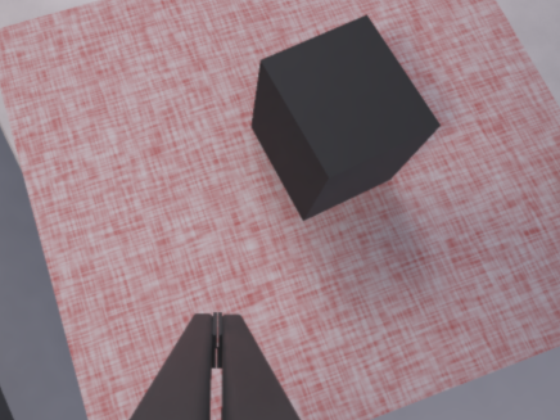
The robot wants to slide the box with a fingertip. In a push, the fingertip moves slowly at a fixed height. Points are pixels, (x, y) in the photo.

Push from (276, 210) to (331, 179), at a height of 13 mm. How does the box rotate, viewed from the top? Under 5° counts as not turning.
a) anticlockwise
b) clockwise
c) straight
a
